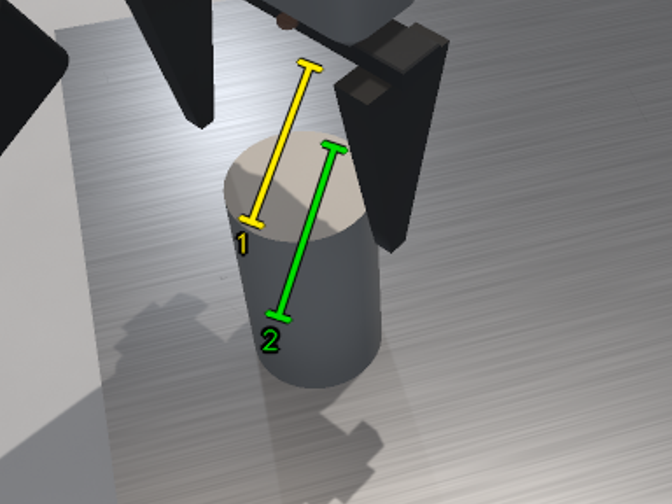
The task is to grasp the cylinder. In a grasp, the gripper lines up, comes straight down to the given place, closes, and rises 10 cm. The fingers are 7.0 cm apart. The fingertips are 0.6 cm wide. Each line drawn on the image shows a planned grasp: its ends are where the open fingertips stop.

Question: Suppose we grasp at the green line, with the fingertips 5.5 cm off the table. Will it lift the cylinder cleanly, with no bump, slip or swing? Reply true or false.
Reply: true
